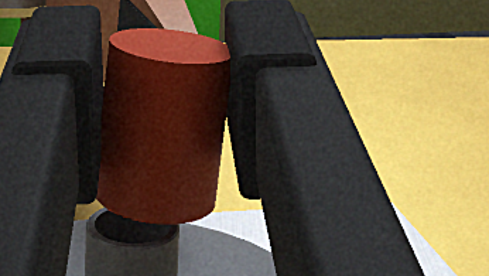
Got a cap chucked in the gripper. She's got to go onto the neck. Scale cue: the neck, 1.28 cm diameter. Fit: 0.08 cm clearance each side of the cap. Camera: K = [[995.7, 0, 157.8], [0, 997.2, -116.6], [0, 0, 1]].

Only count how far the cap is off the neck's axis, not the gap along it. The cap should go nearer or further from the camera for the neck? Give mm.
Nearer, 1.2 mm.
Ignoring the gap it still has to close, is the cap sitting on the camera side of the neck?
No
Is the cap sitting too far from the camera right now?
Yes
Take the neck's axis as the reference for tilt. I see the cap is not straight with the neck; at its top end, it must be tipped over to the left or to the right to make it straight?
It must be tipped to the left.
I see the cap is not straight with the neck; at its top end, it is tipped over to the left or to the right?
It is tipped to the right.
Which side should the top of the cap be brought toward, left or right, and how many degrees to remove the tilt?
Left, 4.4°
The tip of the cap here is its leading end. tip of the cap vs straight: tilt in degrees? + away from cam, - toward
-2.9°
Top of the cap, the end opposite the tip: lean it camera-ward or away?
Camera-ward
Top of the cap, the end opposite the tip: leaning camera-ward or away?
Away
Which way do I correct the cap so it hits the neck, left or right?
left
